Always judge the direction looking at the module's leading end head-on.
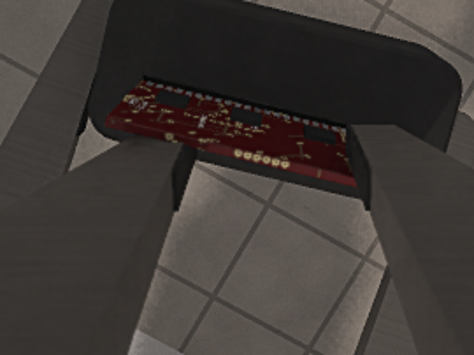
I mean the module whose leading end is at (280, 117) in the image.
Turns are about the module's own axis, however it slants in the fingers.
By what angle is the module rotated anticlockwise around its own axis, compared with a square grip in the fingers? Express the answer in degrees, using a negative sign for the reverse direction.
+14
